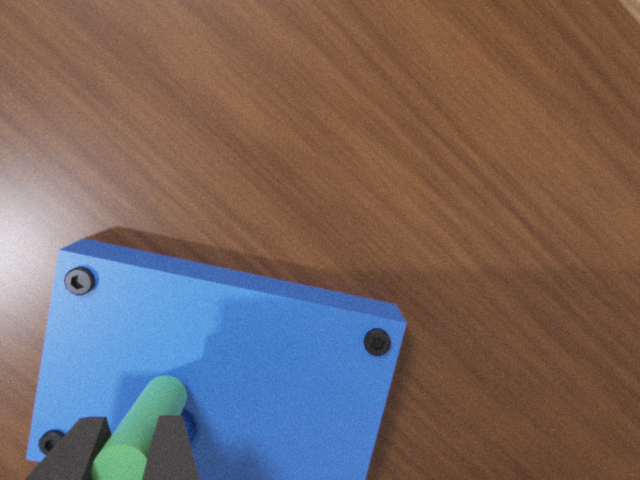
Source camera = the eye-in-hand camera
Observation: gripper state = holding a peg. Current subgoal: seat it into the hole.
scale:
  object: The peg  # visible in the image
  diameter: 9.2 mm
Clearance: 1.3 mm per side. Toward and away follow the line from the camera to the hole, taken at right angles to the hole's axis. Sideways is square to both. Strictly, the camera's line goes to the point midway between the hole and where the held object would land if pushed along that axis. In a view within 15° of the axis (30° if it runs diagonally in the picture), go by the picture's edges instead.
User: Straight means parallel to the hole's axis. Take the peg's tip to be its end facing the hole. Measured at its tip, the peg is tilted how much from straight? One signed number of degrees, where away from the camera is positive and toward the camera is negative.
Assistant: +4°
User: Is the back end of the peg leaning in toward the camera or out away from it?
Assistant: toward
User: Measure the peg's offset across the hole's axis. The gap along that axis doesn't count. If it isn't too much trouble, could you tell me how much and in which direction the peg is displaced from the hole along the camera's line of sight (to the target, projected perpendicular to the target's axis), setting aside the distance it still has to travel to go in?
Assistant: 8.5 mm toward the camera
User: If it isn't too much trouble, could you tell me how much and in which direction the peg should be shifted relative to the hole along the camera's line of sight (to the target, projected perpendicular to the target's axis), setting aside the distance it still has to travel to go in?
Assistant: 8.5 mm away from the camera
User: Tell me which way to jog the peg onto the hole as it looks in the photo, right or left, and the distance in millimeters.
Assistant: Right, 4.1 millimeters
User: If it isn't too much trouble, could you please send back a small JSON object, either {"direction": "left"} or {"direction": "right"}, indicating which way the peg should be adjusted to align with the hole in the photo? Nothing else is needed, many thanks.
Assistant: {"direction": "right"}
